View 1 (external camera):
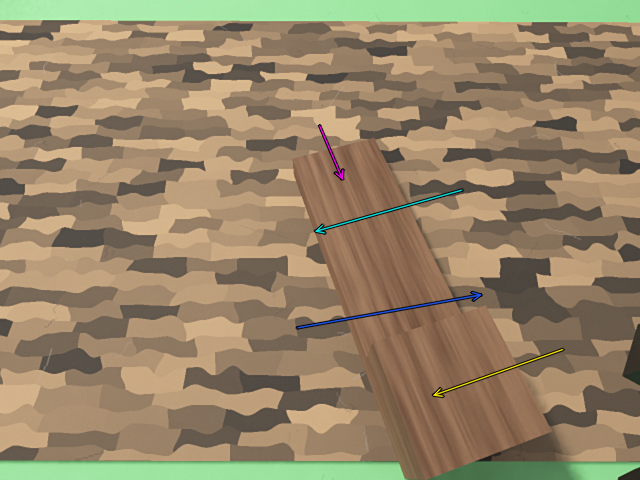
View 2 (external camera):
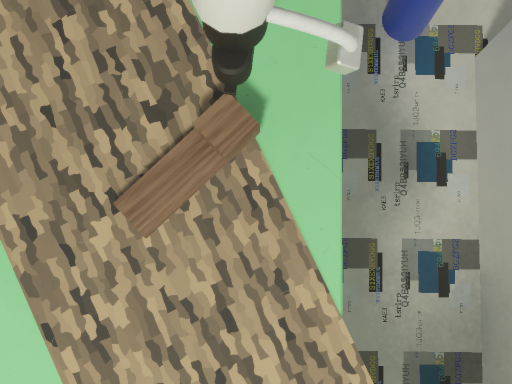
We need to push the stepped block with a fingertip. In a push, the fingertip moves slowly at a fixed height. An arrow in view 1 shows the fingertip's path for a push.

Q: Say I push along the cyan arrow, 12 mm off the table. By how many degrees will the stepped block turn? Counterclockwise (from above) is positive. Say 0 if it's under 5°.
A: 33
